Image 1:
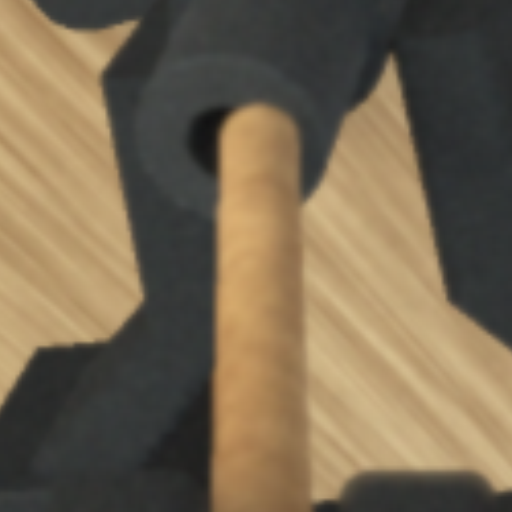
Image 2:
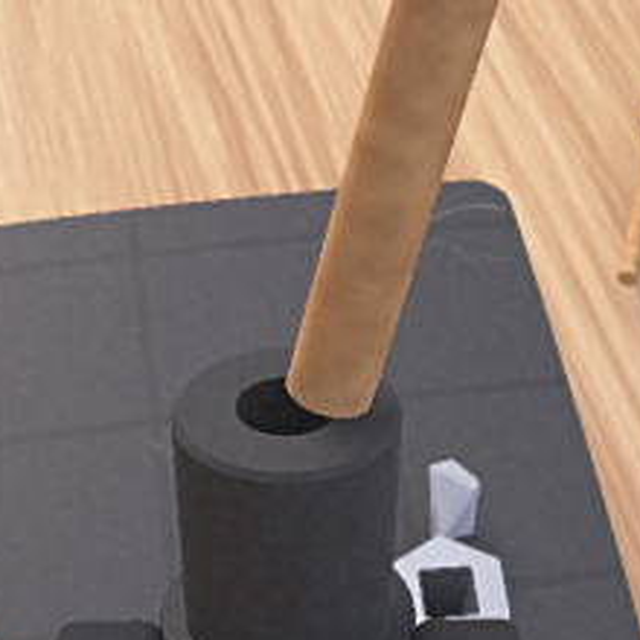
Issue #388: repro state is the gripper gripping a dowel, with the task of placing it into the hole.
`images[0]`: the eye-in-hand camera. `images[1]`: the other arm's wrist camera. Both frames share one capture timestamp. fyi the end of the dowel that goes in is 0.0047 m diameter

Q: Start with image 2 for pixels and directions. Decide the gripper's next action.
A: Swing the dowel's tail end 13° left, pivoting on its tip. Shift the dowel 2 mm left. Then guide it straight in.
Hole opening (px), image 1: (228, 144)
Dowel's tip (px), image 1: (259, 139)
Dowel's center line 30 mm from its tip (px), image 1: (261, 427)
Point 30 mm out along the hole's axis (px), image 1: (98, 447)
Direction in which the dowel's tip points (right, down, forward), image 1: [0.00, -0.66, 0.75]
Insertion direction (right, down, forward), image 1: [0.22, -0.68, 0.70]
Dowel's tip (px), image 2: (329, 391)
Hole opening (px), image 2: (286, 405)
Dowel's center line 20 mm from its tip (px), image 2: (429, 52)
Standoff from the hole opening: 1 mm
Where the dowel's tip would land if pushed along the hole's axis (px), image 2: (329, 401)
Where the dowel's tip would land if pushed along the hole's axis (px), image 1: (261, 134)

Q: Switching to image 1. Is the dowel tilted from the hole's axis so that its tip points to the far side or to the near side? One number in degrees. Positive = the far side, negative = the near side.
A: +7

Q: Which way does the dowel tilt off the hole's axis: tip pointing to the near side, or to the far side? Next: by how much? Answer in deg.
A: Far side, 7°
